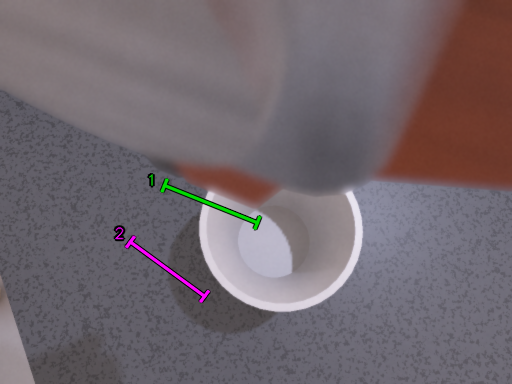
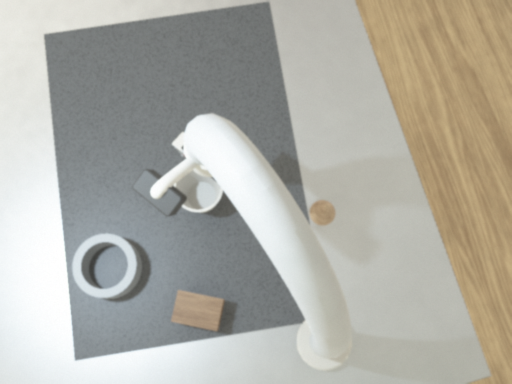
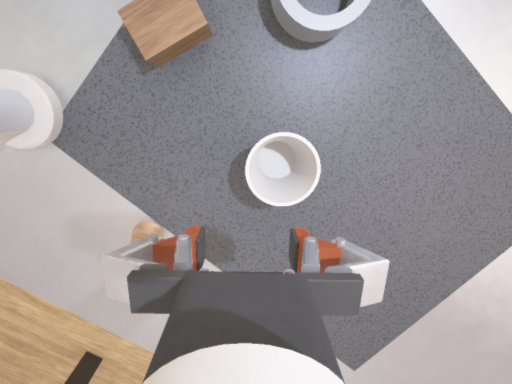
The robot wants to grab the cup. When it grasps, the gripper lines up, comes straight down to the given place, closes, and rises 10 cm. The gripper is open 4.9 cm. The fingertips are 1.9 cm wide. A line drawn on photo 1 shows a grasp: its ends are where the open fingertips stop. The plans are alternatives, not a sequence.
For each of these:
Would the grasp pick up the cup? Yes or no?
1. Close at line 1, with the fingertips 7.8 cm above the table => No
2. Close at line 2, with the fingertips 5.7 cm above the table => No
